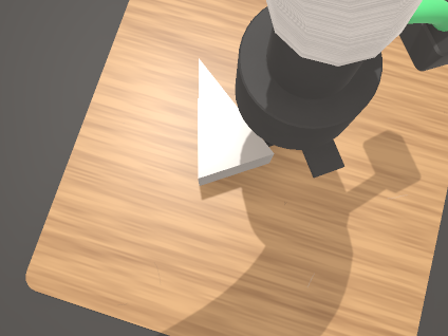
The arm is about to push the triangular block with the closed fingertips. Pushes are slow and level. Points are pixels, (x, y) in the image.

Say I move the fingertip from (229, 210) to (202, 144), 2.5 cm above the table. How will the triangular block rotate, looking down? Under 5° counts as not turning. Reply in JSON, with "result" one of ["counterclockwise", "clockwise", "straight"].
{"result": "clockwise"}

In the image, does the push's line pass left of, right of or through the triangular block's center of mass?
Left of it

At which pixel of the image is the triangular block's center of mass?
(222, 134)
